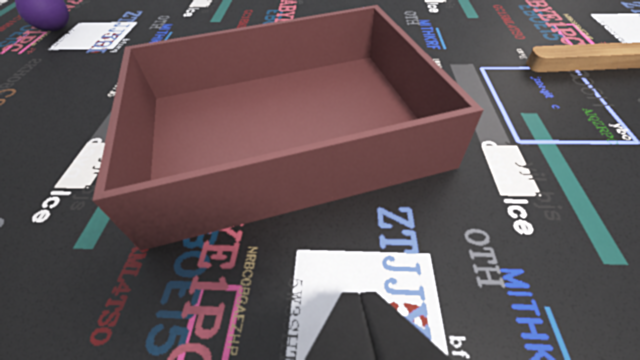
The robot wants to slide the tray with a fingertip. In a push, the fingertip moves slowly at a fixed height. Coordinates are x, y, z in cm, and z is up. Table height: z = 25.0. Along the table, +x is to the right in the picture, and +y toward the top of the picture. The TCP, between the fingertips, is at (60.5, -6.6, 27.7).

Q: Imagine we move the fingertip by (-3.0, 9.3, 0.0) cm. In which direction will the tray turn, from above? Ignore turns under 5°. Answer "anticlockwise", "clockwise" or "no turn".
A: no turn

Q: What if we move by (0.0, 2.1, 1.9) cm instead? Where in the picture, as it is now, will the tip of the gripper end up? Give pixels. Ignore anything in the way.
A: (357, 225)

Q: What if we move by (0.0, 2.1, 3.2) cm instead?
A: (359, 203)

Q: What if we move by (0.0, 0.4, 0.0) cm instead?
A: (358, 291)

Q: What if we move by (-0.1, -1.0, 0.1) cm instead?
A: (357, 329)
